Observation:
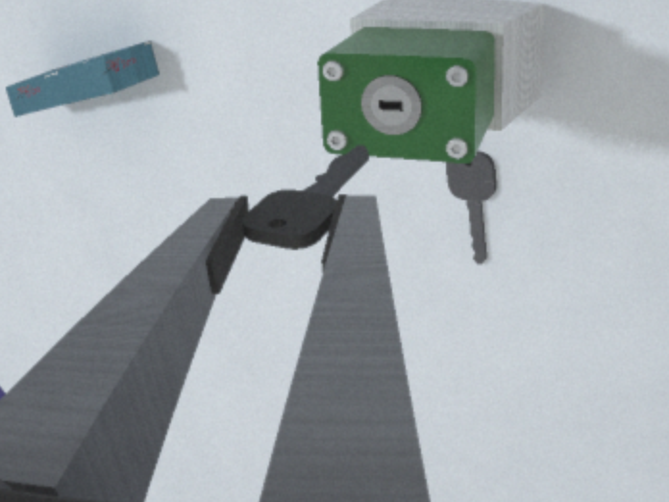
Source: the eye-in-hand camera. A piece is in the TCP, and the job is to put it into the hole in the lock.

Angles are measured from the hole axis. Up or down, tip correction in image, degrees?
Down 4°
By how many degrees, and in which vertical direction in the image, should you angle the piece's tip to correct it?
4° down
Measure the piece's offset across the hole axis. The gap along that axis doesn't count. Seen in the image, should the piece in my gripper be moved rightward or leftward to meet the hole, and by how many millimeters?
Leftward, 2.7 mm
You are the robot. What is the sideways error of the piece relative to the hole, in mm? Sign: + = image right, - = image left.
+2.7 mm
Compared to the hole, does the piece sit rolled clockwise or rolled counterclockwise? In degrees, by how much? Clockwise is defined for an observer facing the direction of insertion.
0 degrees
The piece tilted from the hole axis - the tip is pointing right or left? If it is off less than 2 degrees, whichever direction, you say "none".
Right
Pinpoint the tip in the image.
[361, 149]
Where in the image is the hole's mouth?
[391, 105]
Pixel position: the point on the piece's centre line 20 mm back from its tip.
[326, 183]
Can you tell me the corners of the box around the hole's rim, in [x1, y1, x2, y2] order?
[378, 100, 403, 111]
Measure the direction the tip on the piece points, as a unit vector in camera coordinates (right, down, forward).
[0.33, -0.47, 0.81]
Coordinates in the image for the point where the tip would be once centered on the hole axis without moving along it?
[351, 149]
